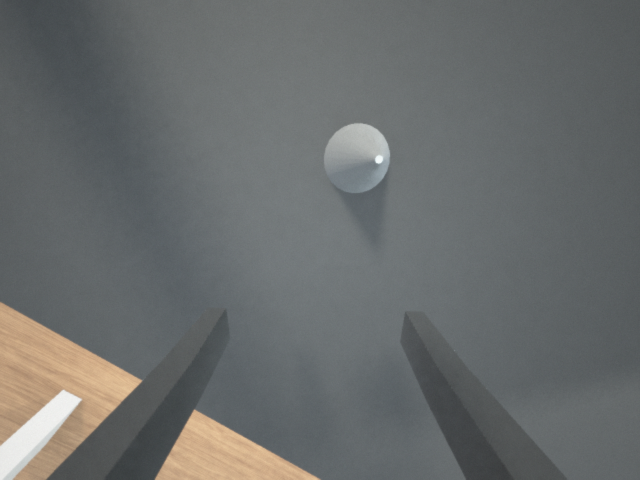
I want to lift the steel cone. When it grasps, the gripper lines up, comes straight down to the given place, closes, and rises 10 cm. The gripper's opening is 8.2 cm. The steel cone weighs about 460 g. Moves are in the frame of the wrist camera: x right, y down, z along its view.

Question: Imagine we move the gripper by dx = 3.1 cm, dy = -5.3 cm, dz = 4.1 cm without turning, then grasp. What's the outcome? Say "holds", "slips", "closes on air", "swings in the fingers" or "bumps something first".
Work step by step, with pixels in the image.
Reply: Open fingertips: (300, 218) and (427, 221)
Their height above the table: 5.3 cm
Way in: clear.
Between the pads: nothing. They close 1.9 cm to the side of it.
Answer: closes on air
